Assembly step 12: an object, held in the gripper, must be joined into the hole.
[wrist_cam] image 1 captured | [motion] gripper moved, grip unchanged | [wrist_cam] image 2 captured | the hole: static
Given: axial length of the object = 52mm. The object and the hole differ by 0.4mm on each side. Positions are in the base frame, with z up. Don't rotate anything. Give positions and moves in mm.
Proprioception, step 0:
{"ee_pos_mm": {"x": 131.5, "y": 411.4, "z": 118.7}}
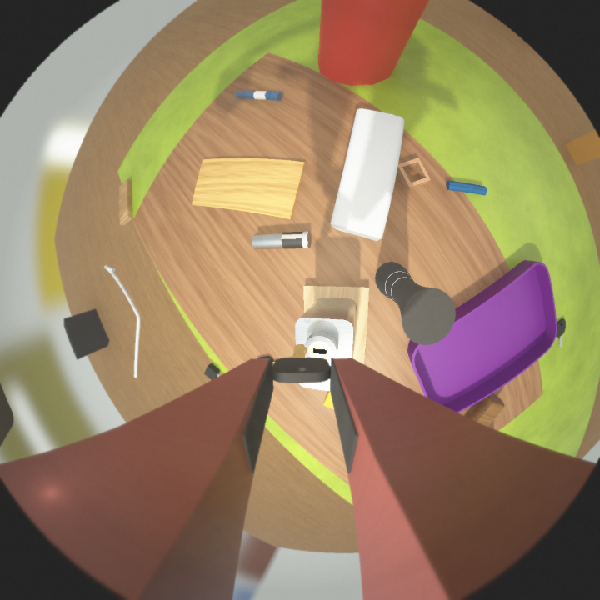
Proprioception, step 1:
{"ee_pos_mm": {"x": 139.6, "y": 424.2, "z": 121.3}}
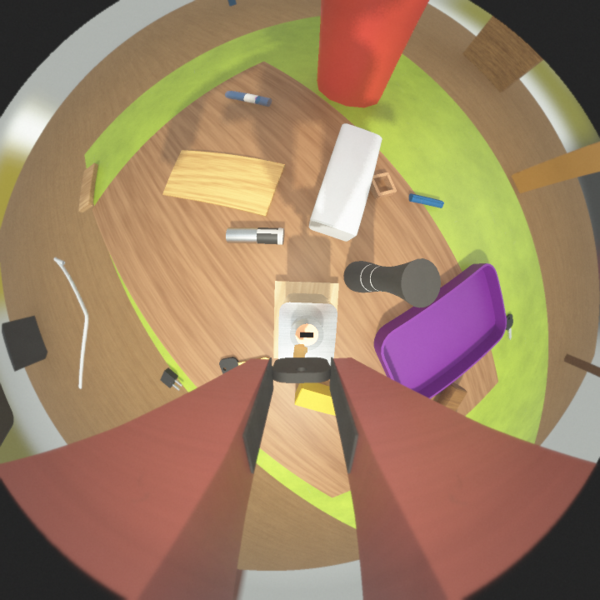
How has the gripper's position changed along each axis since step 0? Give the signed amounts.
{"x": 8.1, "y": 12.8, "z": 2.6}
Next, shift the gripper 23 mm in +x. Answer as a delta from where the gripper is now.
{"x": 23.0, "y": 0.0, "z": 0.0}
